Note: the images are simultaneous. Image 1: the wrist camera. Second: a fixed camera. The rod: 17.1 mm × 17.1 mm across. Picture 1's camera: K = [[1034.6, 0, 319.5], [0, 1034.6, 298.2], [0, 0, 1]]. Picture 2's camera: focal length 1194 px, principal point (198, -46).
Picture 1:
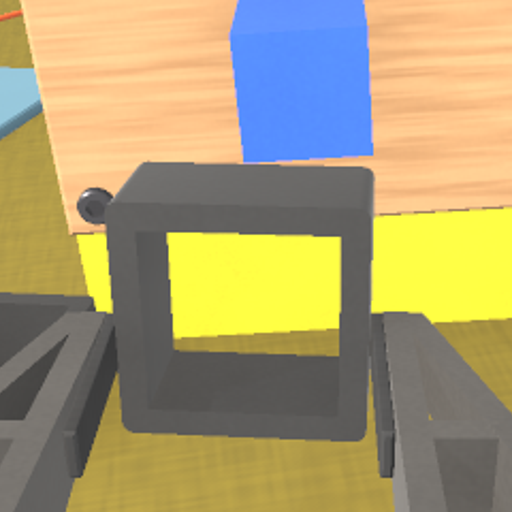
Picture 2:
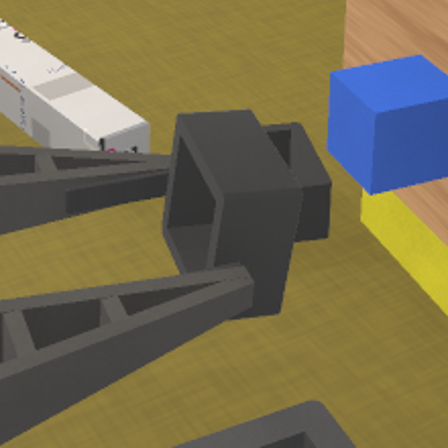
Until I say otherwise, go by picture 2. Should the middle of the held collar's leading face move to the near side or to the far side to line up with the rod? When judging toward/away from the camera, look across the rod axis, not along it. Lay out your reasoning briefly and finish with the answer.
Picture 2: leading end at (264, 209), rod at (350, 132)
Picture 1: leading end at (257, 274), rod at (303, 97)
Let g be the gap along the axis, d the offset away from picture 2's camera, and s the offset downward in picture 2
s ≈ 10.4 mm
In picture 2 it looks 19.2 mm out along the axis: 0.9 g + 0.43 d - 0.01 s = 19.2
In picture 1 it looks -5.0 mm across the axis (right is positive): -0.75 d + 0.66 s = -5.0
Solving: g = 13.9 mm, d = 15.8 mm
Answer: Near side
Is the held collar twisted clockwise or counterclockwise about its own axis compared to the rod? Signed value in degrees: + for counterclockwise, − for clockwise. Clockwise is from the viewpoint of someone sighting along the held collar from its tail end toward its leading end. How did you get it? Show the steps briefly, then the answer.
Across its leading end, its midline runs from (254, 268) to (275, 146)
Matched to the rod, that would run from (255, 271) to (274, 143)
So it's rolled about 4° clockwise
Answer: -4
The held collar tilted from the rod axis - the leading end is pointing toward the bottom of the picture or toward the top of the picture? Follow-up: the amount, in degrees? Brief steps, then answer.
Leading end at (264, 209)
10 mm back along its center line: (215, 213)
If it were straight, that would be at (216, 220)
The difference has a component of 6.9 px toward the top of the picture
At about 5.4 px/mm, that's 6.9 / 5.4 = 1.3 mm
Its tail end leans asin(1.3 / 10) = 7° that way, so its leading end points toward the bottom of the picture
Answer: 7° down
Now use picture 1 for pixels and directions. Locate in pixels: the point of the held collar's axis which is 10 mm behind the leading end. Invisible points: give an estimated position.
(246, 307)
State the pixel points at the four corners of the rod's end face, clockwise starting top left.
(229, 35), (367, 25), (373, 155), (243, 163)
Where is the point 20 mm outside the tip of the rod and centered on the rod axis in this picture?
(301, 158)
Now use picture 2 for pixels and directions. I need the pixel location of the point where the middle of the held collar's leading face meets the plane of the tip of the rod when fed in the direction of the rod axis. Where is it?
(328, 194)
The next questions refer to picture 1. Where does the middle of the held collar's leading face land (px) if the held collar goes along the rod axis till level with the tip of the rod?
(262, 225)
